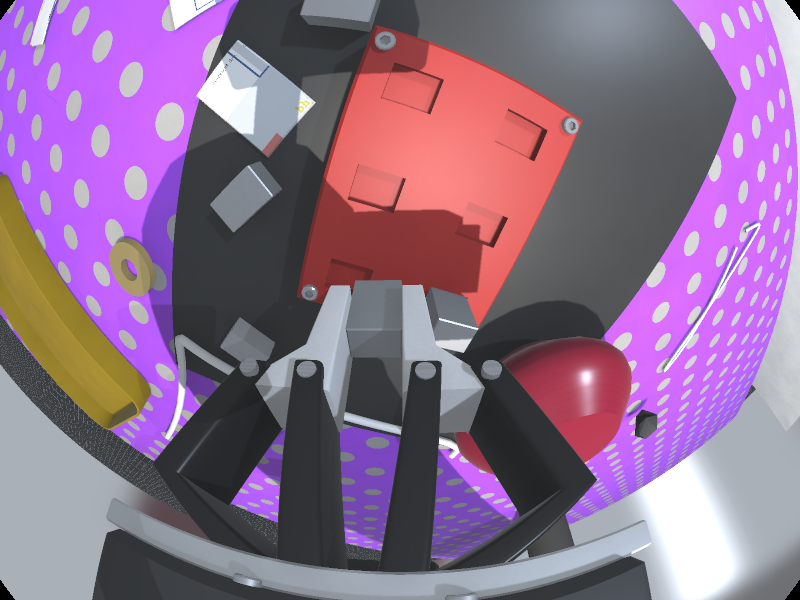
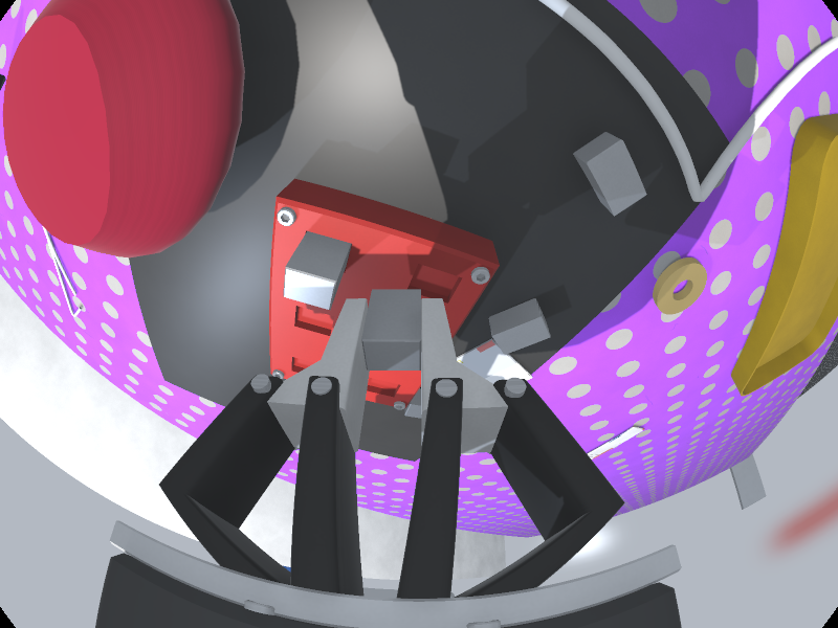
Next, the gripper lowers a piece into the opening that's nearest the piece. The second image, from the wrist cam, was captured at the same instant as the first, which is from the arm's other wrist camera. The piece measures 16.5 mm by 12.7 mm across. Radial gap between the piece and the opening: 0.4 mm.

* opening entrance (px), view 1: (348, 278)
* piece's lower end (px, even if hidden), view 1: (379, 293)
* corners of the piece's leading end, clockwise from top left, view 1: (356, 280), (400, 280), (400, 306), (359, 306)
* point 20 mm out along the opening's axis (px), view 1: (341, 306)
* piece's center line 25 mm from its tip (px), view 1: (375, 343)
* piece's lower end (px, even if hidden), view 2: (397, 303)
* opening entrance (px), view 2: (434, 284)
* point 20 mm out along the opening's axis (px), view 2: (433, 322)
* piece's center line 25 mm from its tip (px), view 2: (392, 355)
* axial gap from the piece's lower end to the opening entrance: 11.8 mm
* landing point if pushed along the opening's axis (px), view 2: (399, 282)
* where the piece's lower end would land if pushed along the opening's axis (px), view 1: (380, 278)
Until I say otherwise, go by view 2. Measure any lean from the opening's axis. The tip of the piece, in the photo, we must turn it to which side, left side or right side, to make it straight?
right
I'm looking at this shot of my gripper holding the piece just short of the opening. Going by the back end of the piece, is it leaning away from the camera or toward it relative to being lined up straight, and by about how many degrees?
Toward the camera, 5.6°
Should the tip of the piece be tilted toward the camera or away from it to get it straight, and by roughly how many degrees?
Toward the camera, 5.6°
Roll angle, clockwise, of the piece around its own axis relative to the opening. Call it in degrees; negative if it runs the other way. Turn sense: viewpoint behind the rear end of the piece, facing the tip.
-19.8
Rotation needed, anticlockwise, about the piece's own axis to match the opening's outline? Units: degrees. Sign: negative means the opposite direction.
-19.8
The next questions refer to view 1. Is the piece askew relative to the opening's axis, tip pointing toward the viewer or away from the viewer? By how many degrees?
toward, 5.8°
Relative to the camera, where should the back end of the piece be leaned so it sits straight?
Toward the camera
